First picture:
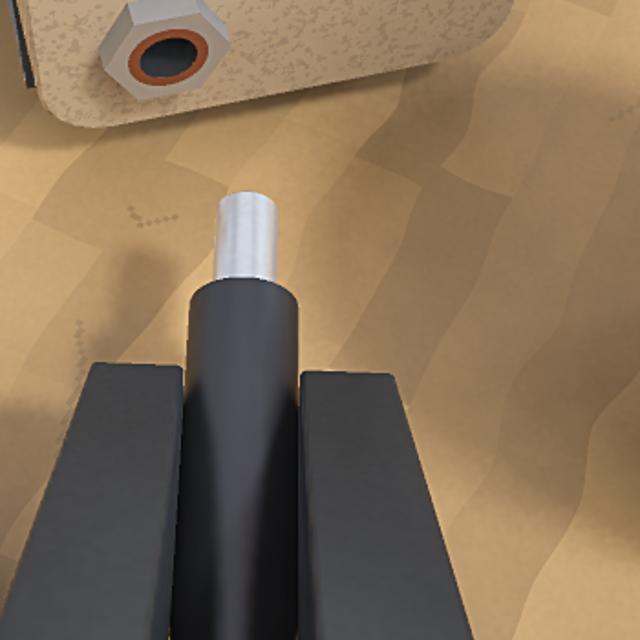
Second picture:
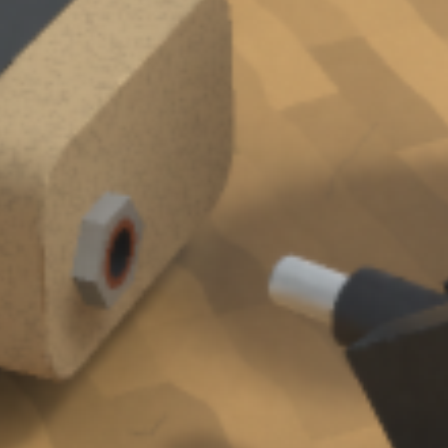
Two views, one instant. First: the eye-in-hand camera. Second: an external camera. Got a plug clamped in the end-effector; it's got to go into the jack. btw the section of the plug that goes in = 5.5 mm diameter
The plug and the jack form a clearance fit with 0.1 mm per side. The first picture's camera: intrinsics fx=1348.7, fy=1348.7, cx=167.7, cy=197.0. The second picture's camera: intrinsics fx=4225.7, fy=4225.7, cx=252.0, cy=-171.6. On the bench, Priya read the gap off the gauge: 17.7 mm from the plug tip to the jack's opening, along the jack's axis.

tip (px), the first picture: (246, 203)
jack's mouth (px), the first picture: (168, 57)
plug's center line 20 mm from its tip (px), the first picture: (240, 402)
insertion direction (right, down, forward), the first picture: [-0.23, -0.79, 0.57]
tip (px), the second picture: (279, 277)
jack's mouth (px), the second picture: (119, 253)
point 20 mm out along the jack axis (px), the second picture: (287, 289)
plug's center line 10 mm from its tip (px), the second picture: (351, 304)
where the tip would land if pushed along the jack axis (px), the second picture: (131, 245)
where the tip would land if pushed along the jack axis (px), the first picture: (198, 57)
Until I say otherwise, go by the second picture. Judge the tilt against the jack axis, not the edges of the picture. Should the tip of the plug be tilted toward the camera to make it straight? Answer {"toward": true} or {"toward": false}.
{"toward": true}
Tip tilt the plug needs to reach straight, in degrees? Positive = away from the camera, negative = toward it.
-15°
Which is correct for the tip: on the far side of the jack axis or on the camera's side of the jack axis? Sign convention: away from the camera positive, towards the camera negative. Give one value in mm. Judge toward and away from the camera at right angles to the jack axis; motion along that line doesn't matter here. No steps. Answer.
+2.9
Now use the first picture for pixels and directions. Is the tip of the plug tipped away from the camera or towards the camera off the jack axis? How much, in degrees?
6 degrees away
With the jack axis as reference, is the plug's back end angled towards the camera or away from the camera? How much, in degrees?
6 degrees towards
